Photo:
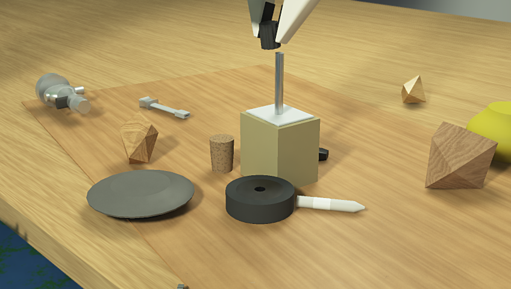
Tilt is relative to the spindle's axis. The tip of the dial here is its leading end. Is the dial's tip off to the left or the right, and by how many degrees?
The right, 6°
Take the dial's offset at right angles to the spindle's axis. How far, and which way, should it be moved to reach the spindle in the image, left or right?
6.8 mm right
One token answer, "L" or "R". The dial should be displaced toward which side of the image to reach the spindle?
R
